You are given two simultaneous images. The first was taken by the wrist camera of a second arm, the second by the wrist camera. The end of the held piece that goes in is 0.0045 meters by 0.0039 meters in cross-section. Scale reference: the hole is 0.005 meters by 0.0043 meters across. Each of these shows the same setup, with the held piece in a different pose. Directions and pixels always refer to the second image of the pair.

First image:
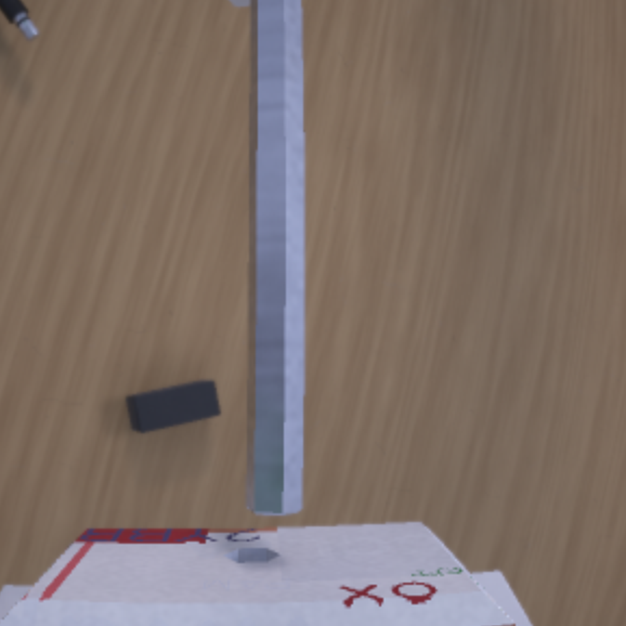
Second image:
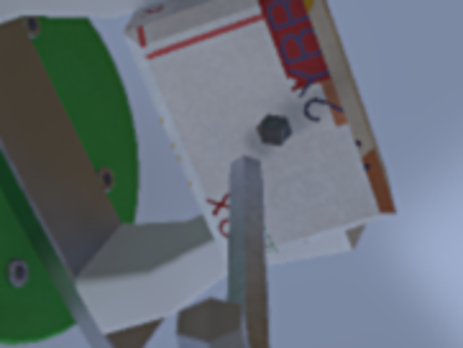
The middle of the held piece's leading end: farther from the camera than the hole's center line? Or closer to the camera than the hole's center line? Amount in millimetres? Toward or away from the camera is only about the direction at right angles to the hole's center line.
3.4 mm farther
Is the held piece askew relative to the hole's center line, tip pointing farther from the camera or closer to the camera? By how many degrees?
1° closer
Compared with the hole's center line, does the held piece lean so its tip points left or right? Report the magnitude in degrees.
3° left
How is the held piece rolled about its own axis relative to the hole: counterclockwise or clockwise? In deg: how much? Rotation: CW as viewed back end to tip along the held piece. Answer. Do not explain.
13° clockwise
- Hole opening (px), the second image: [274, 130]

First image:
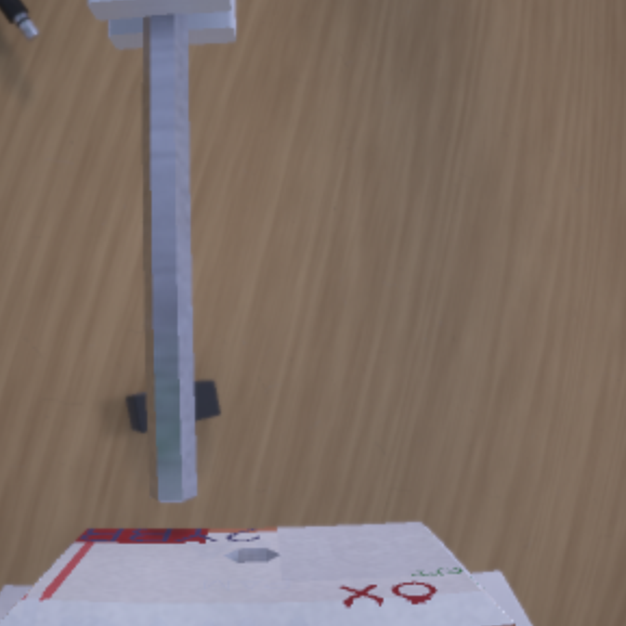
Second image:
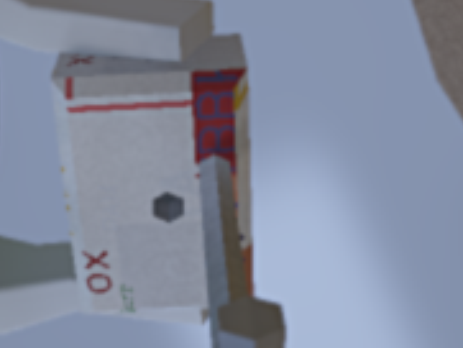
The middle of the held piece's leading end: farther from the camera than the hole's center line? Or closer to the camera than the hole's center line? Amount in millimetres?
7.5 mm closer
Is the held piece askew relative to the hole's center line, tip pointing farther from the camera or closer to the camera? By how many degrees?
0°
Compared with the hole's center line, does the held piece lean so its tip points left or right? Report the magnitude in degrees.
0°
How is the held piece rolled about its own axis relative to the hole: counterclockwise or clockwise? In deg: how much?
1° clockwise
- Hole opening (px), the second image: [168, 207]

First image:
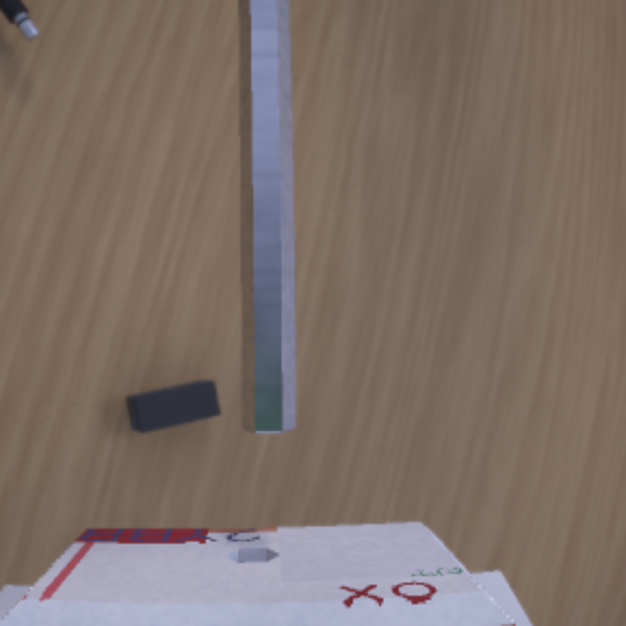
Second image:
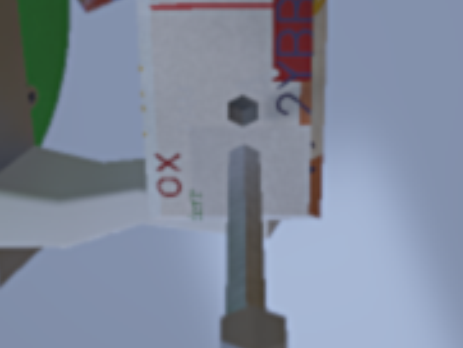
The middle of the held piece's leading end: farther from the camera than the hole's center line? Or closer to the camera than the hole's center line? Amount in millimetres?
1.6 mm farther
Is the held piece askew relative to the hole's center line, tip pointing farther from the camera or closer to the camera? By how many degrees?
1° closer
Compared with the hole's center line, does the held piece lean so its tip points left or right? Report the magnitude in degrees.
0°
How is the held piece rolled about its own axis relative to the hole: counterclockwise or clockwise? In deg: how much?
1° clockwise
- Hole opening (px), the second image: [242, 111]

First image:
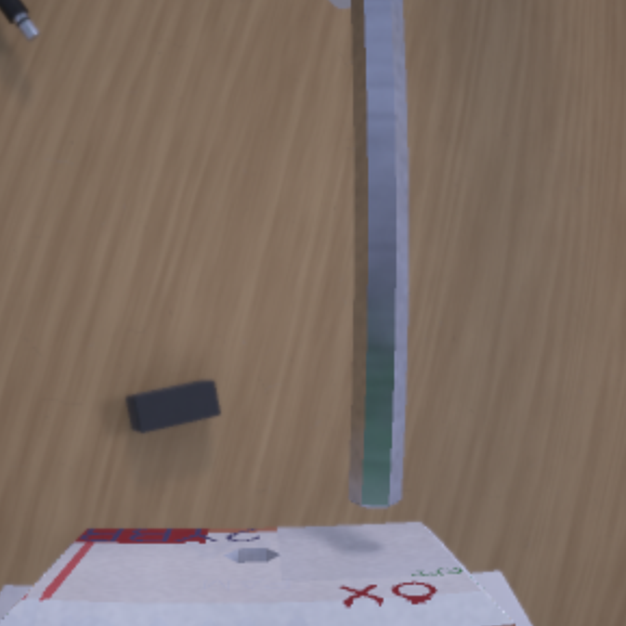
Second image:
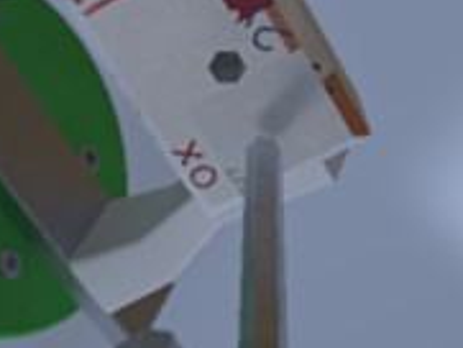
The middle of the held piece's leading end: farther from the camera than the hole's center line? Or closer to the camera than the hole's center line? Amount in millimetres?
9.6 mm farther
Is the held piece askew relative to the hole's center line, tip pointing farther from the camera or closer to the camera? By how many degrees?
3° closer
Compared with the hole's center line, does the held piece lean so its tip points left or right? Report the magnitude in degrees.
2° right
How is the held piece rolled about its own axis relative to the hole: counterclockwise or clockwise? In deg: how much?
8° clockwise
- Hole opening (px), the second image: [227, 67]

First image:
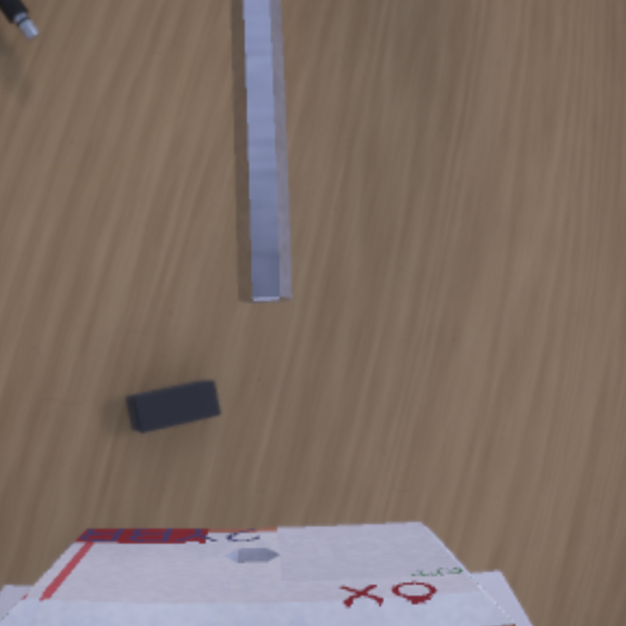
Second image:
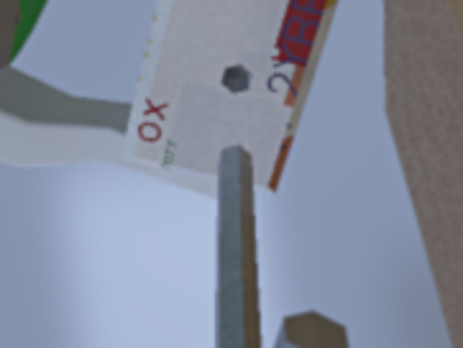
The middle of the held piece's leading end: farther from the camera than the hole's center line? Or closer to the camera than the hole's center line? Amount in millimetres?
1.5 mm farther
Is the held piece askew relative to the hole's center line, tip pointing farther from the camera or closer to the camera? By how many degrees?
0°
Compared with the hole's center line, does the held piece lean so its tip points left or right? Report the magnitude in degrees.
0°
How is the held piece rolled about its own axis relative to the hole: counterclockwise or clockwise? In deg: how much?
2° counterclockwise
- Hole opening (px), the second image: [237, 79]

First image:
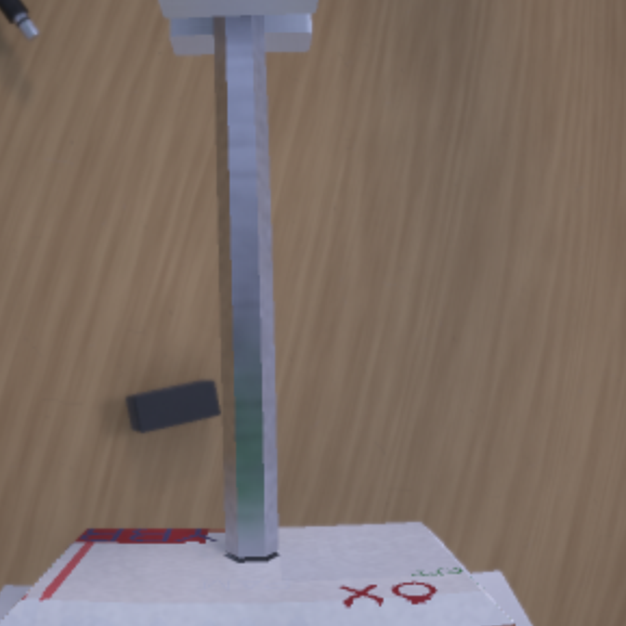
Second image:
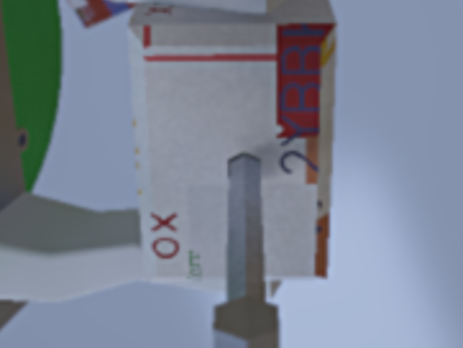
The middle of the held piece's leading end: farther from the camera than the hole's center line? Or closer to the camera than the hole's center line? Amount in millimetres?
0.0 mm
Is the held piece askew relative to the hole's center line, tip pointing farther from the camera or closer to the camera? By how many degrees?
0°
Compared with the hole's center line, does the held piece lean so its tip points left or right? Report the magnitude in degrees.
0°
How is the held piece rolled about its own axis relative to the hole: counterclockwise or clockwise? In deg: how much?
0°
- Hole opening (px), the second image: [244, 168]
